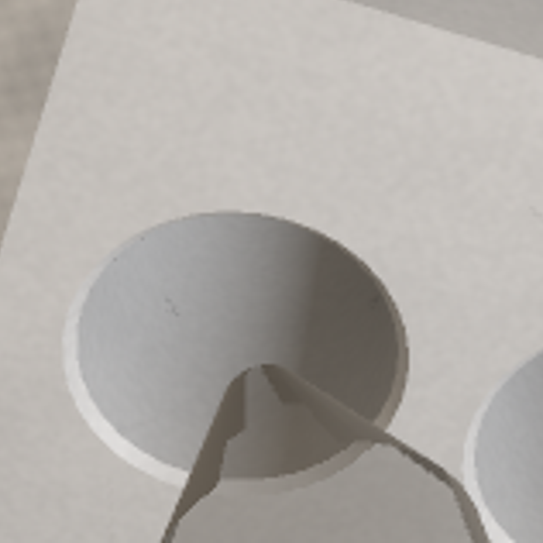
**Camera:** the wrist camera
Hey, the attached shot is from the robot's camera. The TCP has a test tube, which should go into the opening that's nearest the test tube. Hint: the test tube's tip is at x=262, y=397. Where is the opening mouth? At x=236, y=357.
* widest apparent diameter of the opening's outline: 323 px
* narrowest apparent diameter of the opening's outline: 263 px
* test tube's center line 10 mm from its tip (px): x=291, y=502
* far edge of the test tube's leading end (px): x=256, y=430
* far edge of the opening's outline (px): x=211, y=485
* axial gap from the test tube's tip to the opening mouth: 4.7 mm
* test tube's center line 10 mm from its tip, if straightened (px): x=240, y=509
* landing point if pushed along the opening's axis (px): x=271, y=350
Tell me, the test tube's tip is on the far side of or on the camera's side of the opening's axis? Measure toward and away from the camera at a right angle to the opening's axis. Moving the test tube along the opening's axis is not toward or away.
camera's side
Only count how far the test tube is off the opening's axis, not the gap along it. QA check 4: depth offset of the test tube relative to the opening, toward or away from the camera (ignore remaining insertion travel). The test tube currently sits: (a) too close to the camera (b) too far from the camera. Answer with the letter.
a
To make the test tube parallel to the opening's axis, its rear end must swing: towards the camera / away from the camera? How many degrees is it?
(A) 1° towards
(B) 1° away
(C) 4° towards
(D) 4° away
D
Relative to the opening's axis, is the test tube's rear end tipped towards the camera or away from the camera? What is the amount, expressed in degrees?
towards, 4°
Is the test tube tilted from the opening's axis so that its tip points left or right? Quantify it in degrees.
left, 16°
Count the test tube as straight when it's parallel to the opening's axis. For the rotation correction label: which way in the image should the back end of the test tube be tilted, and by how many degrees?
Left, 16°
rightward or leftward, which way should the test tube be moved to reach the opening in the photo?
leftward
